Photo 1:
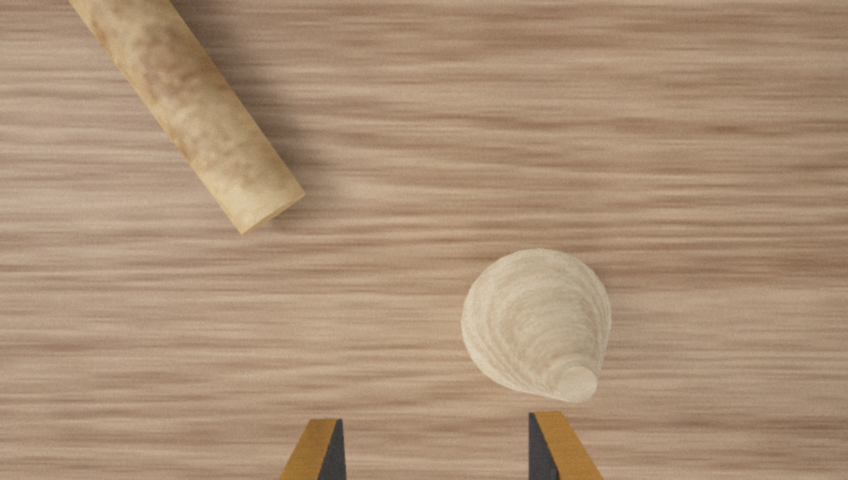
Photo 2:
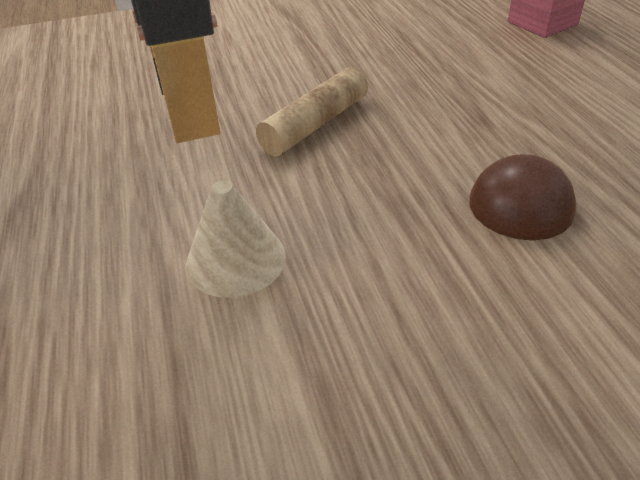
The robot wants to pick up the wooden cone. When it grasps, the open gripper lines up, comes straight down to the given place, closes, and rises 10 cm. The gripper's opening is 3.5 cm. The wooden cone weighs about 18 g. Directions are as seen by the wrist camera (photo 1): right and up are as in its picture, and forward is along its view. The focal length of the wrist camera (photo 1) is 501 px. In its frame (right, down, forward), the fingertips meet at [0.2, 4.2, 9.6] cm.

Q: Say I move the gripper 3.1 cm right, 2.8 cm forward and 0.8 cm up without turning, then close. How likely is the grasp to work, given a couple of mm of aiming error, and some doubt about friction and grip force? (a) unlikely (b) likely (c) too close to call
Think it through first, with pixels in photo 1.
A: Open fingertips: [486, 378] and [627, 373]
Their height above the table: 3.3 cm
Way in: clear.
The fingers overlap it by 1.0 cm from their tips.
Width at the pads: 1.7 cm
Once gripped, the pads press on it about 25° from head-on.
Weight: about 18 g
Center of mass: [546, 337], 0.1 cm horizontally from the middle of where it's gripped
The pads can hold that.
Answer: b
